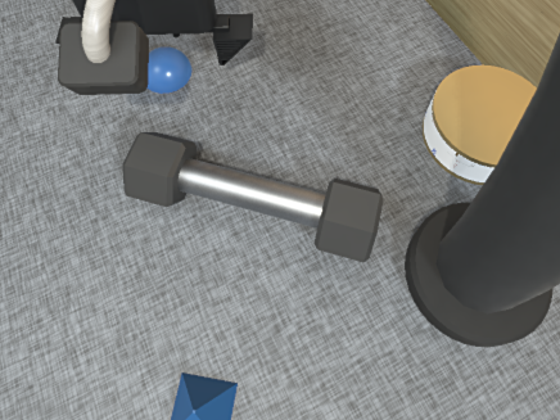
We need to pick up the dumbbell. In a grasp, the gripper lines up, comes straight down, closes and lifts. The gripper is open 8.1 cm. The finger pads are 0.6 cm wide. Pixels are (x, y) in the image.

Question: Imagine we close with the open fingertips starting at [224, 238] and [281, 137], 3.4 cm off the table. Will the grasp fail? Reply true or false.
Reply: true
